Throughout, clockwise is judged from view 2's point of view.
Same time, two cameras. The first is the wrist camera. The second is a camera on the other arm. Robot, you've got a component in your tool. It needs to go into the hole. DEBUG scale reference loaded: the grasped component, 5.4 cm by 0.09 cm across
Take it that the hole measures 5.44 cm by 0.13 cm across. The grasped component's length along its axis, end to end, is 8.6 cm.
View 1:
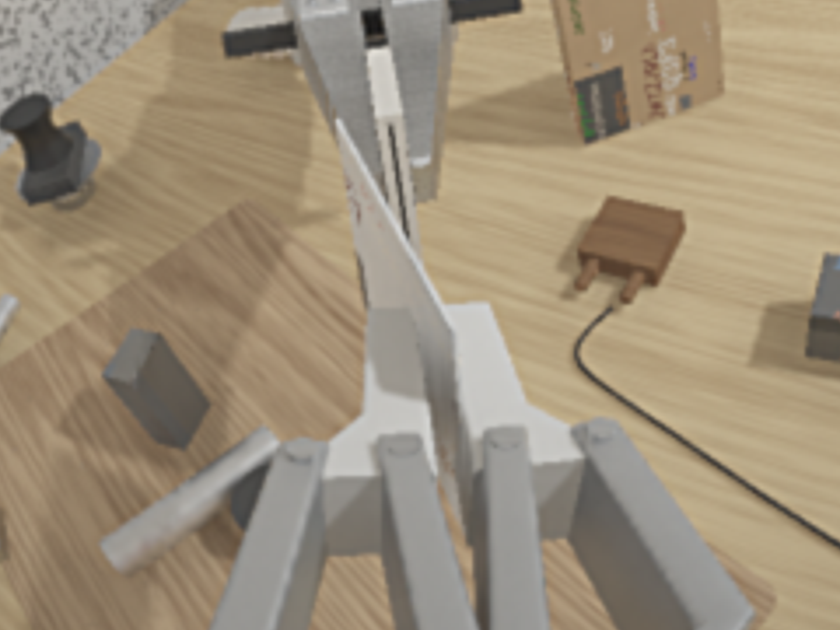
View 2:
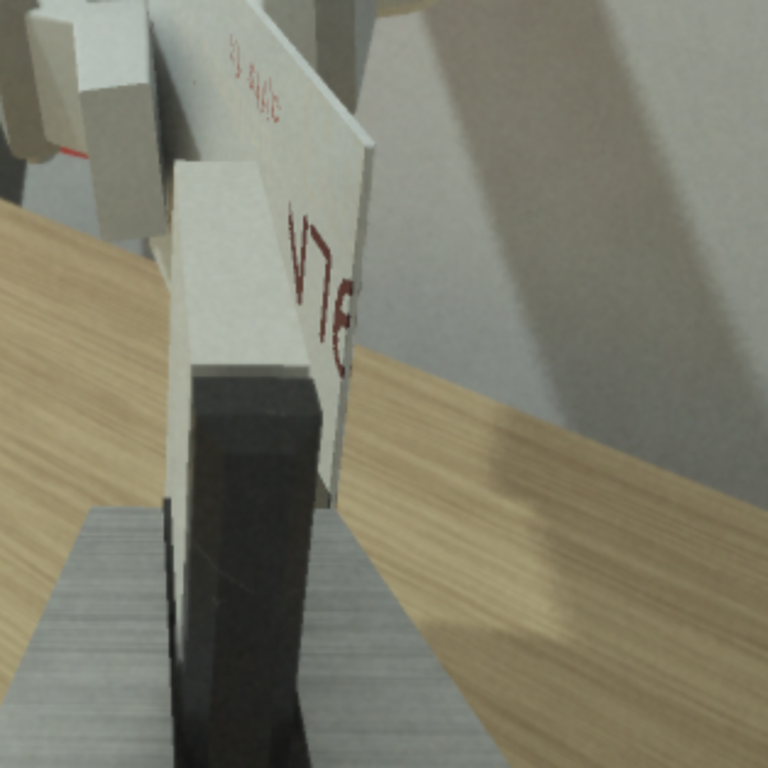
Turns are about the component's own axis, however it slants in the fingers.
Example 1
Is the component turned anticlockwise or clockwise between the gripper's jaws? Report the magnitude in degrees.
Clockwise, 6°
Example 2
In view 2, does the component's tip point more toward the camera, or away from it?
Toward
